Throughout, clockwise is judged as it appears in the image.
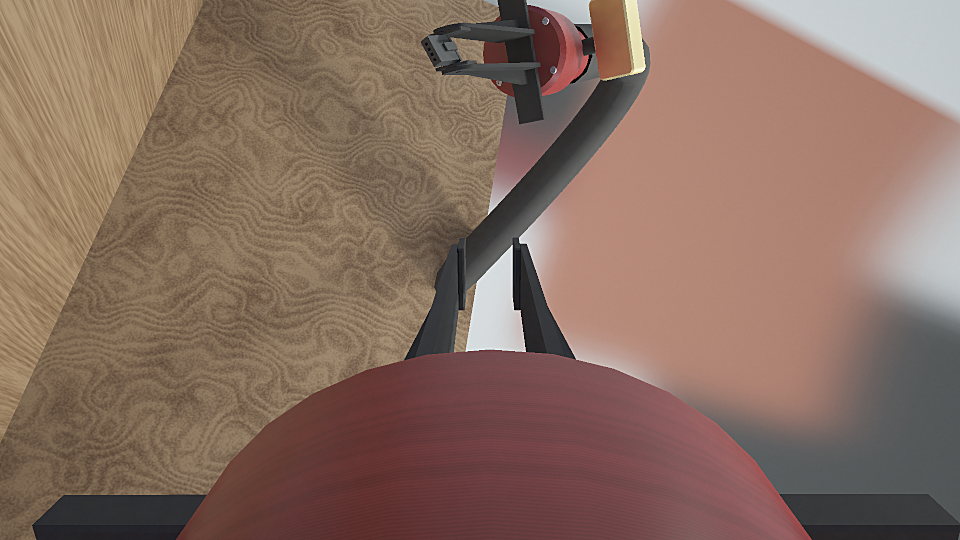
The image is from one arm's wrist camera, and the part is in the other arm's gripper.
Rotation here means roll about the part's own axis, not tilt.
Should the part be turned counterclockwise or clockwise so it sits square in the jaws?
Clockwise

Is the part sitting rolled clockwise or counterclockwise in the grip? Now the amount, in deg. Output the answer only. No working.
Counterclockwise, 19°
